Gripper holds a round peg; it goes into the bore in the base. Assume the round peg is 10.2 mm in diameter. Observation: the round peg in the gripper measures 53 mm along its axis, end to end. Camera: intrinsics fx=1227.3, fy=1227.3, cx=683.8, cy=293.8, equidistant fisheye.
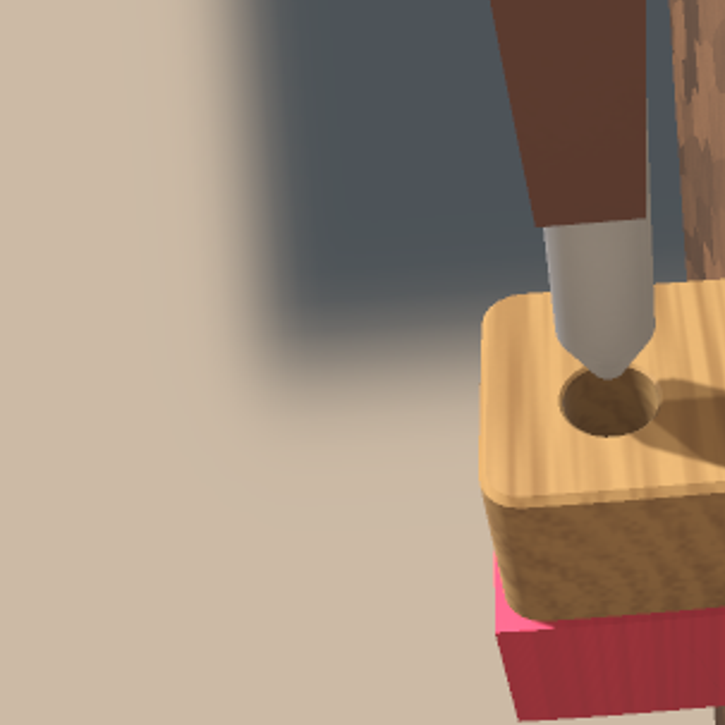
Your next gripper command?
It's lined up and straight, so guide it straight in.
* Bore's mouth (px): (610, 398)
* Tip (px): (608, 367)
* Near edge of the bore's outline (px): (613, 434)
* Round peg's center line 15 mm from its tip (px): (600, 259)
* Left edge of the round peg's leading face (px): (592, 368)
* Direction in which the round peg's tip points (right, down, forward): [0.01, 0.73, 0.68]
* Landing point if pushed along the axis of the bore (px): (610, 397)
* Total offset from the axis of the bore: 0.0 mm
